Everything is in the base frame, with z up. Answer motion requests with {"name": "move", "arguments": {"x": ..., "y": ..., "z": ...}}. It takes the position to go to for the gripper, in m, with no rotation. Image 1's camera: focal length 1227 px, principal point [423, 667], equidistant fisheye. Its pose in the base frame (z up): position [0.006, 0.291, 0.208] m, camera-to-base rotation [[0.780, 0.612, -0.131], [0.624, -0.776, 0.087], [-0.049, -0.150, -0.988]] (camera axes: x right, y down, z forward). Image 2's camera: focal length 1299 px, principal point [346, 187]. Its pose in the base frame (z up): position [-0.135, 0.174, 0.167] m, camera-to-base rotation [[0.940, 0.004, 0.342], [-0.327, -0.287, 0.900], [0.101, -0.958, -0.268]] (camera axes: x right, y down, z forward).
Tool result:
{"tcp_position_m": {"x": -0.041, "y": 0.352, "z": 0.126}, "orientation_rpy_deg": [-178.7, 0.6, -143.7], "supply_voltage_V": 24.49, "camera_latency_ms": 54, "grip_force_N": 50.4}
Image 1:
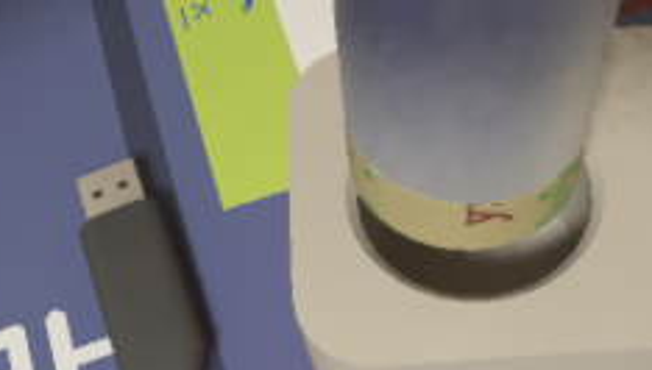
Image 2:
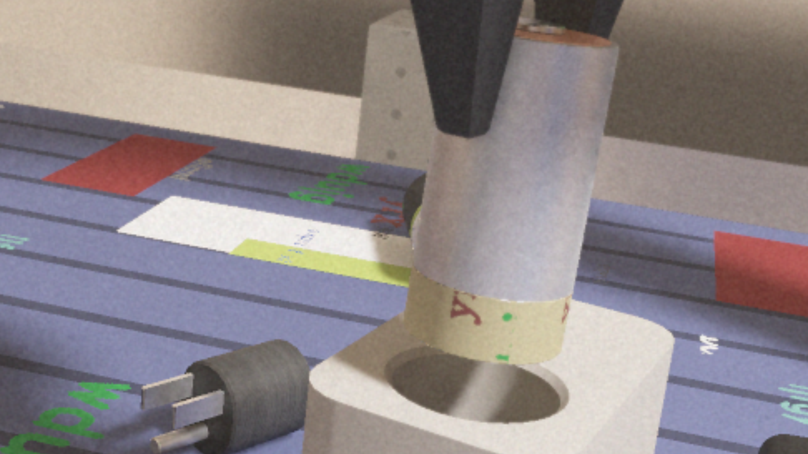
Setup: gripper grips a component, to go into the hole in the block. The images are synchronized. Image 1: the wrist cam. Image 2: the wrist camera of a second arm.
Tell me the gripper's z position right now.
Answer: 0.126
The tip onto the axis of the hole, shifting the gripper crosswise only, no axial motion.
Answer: {"name": "move", "arguments": {"x": -0.040, "y": 0.353, "z": 0.126}}
